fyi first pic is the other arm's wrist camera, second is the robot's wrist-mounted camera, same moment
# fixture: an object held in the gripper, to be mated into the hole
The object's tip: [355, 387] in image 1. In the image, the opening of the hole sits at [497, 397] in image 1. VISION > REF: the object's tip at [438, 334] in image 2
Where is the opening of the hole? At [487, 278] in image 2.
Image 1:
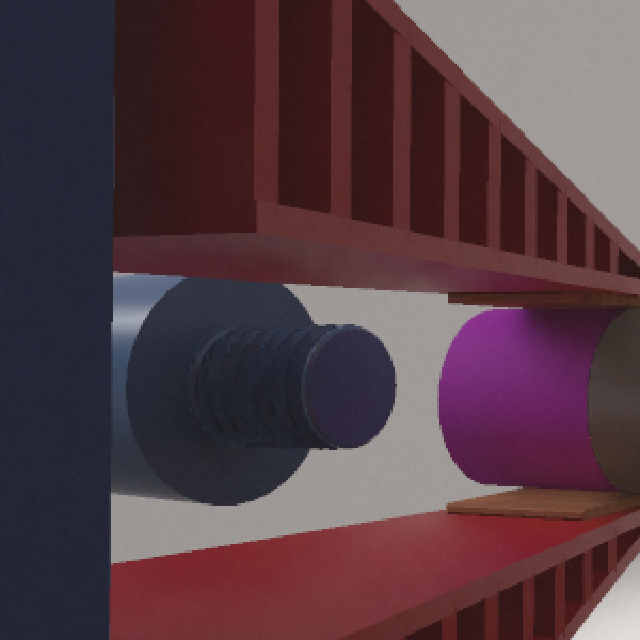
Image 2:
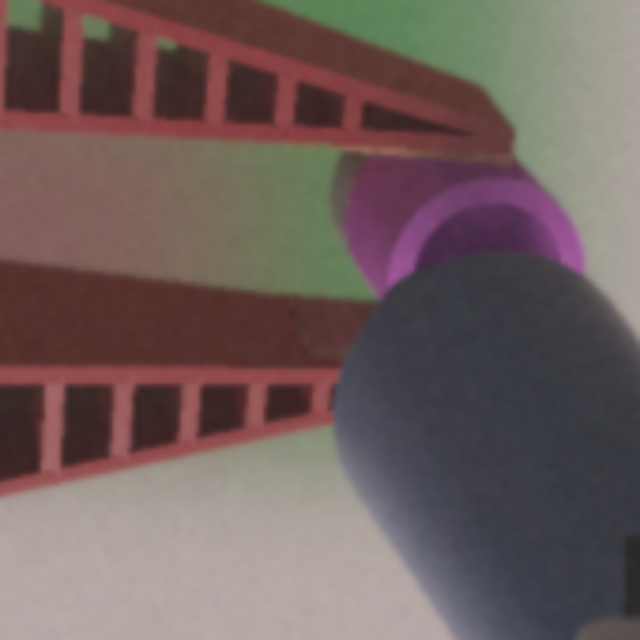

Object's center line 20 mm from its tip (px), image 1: [232, 385]
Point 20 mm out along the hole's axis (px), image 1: [371, 394]
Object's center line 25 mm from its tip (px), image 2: [506, 429]
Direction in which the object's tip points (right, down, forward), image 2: [-0.33, -0.51, 0.79]
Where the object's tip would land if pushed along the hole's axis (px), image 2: [404, 285]
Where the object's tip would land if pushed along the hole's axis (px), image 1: [449, 388]
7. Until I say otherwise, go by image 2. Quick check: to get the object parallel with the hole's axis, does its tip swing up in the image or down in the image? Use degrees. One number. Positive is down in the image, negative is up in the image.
0
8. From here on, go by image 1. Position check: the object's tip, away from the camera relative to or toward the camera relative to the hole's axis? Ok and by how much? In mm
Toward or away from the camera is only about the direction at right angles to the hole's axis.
9.3 mm toward
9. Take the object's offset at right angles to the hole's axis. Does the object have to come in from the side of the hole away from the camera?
No
